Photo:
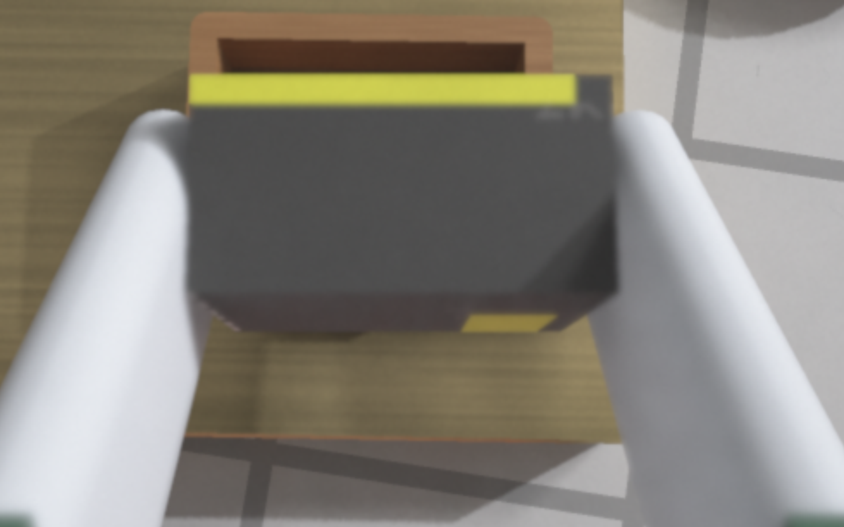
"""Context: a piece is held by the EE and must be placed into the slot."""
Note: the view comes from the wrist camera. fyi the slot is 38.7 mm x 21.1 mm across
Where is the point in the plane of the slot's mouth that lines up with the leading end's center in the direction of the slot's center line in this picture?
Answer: [398, 256]
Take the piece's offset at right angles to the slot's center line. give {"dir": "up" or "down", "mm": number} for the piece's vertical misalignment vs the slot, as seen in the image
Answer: {"dir": "down", "mm": 16.8}
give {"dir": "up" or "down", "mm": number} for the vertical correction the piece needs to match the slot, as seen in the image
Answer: {"dir": "up", "mm": 16.8}
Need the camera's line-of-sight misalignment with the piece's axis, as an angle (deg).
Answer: 11 degrees
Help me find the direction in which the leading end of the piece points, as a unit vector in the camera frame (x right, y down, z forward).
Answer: [0.00, 0.17, 0.98]
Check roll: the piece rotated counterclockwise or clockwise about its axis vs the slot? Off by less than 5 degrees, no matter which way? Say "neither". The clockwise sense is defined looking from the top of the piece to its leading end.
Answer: neither
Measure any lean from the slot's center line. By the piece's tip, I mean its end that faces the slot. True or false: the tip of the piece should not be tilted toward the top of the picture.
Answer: False
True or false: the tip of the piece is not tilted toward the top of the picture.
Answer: True
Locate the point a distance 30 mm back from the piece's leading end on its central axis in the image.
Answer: [401, 184]
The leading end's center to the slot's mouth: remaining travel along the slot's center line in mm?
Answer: Can't tell exactly when looking along the axis: roughly 0 to 11 mm. A side view would help.
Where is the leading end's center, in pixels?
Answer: [398, 247]
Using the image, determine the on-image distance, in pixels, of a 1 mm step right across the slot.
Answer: 8.1
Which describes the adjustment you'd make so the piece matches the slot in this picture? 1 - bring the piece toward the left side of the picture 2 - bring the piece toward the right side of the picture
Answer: 1
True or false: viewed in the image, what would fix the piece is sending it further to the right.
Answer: False
